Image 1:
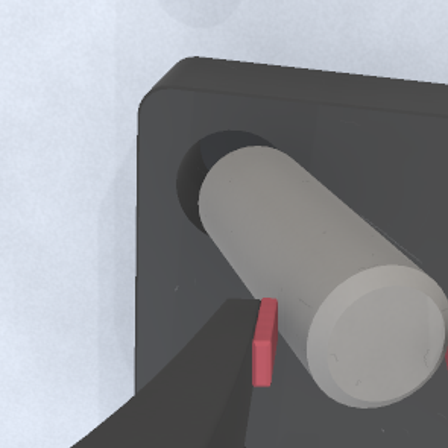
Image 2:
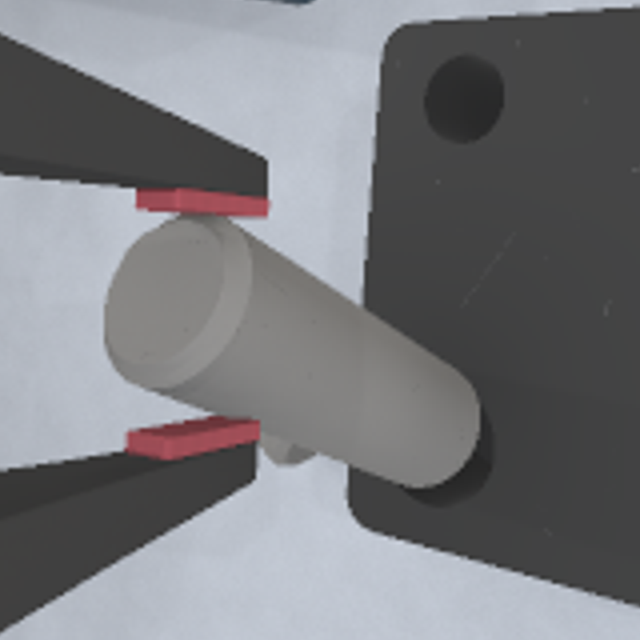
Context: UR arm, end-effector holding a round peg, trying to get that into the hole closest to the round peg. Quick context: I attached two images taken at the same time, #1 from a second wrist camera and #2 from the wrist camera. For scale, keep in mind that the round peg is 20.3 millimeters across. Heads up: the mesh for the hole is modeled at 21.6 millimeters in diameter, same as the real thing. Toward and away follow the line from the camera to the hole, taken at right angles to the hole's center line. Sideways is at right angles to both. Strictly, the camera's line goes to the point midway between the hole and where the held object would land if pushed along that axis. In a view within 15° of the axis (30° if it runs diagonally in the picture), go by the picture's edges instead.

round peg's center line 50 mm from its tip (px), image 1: [348, 303]

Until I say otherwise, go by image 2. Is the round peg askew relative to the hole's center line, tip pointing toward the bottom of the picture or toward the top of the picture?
down

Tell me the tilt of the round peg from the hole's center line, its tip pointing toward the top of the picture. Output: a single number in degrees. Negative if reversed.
-19

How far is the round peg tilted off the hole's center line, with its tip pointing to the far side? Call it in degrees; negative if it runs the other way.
8
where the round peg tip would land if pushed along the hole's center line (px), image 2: [439, 422]
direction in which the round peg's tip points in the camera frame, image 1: [-0.42, -0.38, 0.82]
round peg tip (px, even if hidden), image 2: [427, 425]
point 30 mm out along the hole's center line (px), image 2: [332, 474]
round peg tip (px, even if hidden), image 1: [252, 198]
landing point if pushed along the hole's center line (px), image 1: [254, 191]
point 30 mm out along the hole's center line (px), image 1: [216, 241]
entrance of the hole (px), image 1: [235, 188]
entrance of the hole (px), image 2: [436, 442]

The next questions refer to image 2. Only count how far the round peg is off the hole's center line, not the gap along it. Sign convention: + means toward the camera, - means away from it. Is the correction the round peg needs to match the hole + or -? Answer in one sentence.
The correction is -.

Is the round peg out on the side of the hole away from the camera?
No
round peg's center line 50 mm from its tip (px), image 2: [242, 331]
